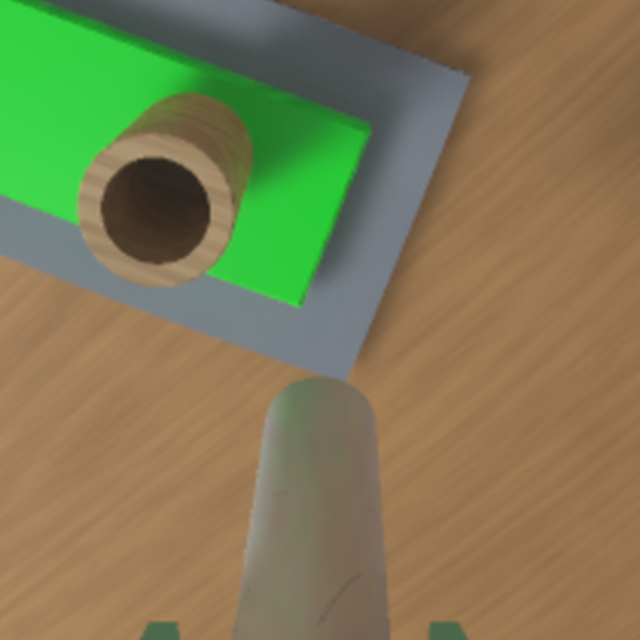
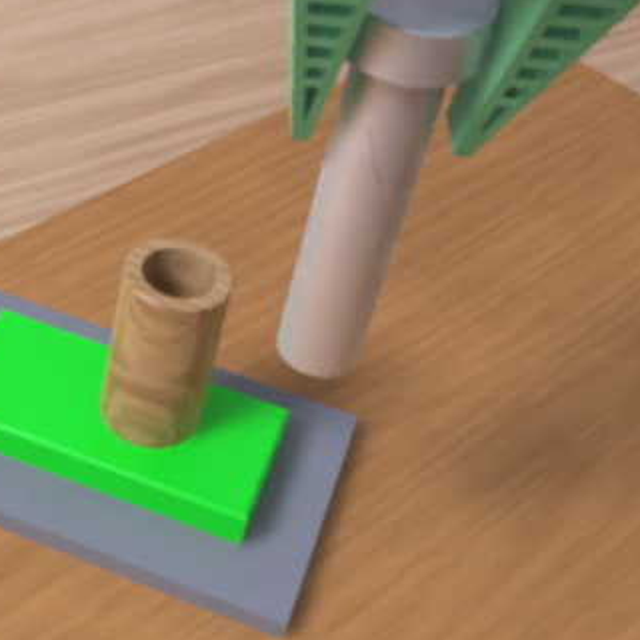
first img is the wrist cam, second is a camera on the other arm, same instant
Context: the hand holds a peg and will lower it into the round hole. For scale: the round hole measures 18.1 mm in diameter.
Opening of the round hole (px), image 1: [155, 211]
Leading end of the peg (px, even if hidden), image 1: [321, 421]
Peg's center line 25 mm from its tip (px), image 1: [317, 497]
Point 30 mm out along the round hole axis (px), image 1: [123, 263]
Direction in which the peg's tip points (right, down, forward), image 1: [0.03, -0.15, 0.99]
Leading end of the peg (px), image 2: [315, 353]
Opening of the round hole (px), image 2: [179, 272]
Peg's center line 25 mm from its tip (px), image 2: [340, 269]
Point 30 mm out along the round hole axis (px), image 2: [200, 173]
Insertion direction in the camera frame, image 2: [-0.07, 0.74, 0.67]
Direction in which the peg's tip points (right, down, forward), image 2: [-0.05, 0.73, 0.68]
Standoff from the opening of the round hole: 8.8 mm
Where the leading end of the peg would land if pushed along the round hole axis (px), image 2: [306, 382]
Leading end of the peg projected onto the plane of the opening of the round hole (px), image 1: [320, 399]
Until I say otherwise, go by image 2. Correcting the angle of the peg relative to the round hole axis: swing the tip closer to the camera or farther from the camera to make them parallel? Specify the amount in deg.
1° closer
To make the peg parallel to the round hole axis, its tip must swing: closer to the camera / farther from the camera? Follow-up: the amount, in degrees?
1° closer
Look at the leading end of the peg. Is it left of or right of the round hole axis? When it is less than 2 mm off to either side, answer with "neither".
Right
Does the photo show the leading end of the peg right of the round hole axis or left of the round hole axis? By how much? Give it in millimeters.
34.1 mm right
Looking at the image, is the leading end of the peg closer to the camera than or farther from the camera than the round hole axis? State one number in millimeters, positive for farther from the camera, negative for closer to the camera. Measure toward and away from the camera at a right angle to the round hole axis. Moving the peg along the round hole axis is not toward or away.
-25.3
